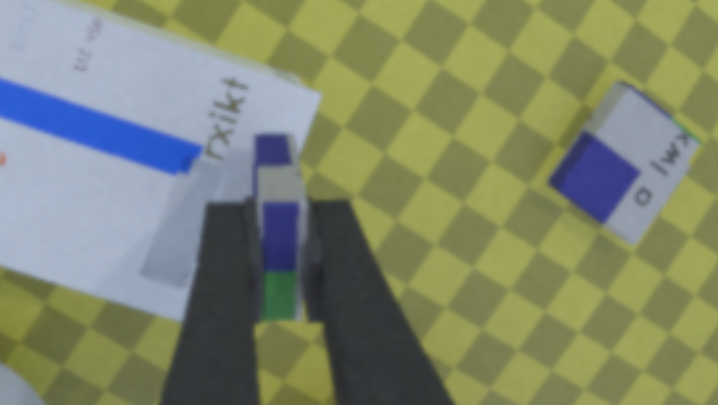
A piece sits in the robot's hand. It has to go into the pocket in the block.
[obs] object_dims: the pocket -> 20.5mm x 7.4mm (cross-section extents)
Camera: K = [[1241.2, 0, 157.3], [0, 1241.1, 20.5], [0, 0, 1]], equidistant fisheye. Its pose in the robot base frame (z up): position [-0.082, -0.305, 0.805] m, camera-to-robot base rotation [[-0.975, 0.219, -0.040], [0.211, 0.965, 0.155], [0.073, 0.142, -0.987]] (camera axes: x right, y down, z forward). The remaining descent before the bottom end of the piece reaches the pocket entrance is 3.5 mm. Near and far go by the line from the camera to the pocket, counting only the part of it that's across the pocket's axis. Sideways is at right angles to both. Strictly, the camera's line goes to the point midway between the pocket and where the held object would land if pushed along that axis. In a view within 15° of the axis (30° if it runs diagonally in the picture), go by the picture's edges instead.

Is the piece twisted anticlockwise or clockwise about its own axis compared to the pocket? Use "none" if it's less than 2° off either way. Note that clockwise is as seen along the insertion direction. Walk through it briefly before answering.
Across its leading end, its midline runs from [255, 188] to [288, 188]
Matched to the pocket, that would run from [257, 183] to [287, 193]
So it's rolled about 21° anticlockwise
Answer: Anticlockwise
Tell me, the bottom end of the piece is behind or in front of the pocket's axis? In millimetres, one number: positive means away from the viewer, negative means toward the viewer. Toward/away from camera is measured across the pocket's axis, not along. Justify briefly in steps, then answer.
Leading end at [272, 188], pocket at [184, 223]
Gap along the axis ≈ 3.5 mm
Pushed straight in, it lands at [268, 182]
Its miss has a component of 3.6 px toward the viewer
Scale that way ≈ 6.26 px/mm
Offset = 3.6 / 6.26 = 0.6 mm
Answer: -0.6
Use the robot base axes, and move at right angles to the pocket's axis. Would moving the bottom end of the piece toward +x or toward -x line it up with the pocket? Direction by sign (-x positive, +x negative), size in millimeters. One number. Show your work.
Move to the right ≈ -14.2 mm, along [-0.98, -0.20, 0.00]
Move away from the viewer ≈ 0.6 mm, along [-0.20, 0.98, 0.00]
x: -14.2 × -0.98 + 0.6 × -0.2 = 13.8 mm
Answer: -13.8
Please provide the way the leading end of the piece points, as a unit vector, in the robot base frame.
[-0.13, -0.19, -0.97]
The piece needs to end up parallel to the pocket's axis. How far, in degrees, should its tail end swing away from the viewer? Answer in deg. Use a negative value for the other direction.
-10
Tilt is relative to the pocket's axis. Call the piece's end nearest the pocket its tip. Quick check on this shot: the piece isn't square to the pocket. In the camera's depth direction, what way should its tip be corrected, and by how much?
Away from the camera, 10°
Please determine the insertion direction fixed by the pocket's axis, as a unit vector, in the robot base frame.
[0.00, 0.00, -1.00]
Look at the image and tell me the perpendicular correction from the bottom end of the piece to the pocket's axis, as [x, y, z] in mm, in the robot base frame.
[13.8, 3.4, 0.0]
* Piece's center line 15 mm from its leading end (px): [279, 240]
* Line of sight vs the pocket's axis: 18°
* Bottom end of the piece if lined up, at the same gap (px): [186, 230]
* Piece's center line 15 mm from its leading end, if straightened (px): [290, 218]
